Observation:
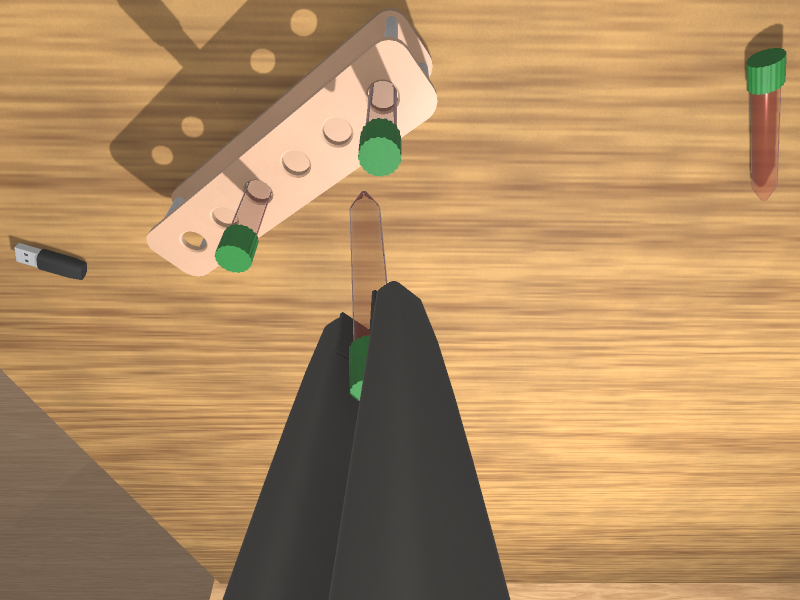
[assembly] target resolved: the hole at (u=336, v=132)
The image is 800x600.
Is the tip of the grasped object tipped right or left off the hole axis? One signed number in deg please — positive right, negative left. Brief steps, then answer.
Tip at [364, 193]
30 mm back along its center line: [367, 252]
If it were straight, that would be at [359, 247]
The difference has a component of 9.3 px right
At about 3.18 px/mm, that's 9.3 / 3.18 = 2.9 mm
Its tail end leans asin(2.9 / 30) = 6° that way, so its tip points left
Answer: -6
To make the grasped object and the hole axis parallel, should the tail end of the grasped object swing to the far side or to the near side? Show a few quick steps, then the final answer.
Tip at [364, 193]
30 mm back along its center line: [367, 252]
If it were straight, that would be at [359, 247]
The difference has a component of 3.9 px to the far side
At about 2.45 px/mm, that's 3.9 / 2.45 = 1.6 mm
Its tail end leans asin(1.6 / 30) = 3° that way, so its tip points to the near side
Answer: near side
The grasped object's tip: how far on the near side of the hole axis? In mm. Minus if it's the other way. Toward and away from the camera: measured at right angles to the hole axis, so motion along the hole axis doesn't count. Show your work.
Tip at [364, 193], hole at [336, 132]
Gap along the axis ≈ 31.3 mm
Pushed straight in, it lands at [367, 150]
Its miss has a component of 11.9 px to the far side
Scale that way ≈ 2.33 px/mm
Offset = 11.9 / 2.33 = 5.1 mm
Answer: -5.1
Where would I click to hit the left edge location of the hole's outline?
[322, 129]
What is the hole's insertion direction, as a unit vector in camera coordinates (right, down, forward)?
[0.00, -0.72, 0.70]
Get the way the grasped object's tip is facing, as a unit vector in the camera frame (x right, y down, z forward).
[-0.09, -0.76, 0.64]
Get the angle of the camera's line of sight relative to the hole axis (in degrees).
27
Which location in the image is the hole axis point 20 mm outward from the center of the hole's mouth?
[331, 158]
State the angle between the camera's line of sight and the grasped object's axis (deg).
37
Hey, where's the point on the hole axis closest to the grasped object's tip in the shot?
[328, 174]
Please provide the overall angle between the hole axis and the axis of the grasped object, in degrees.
6
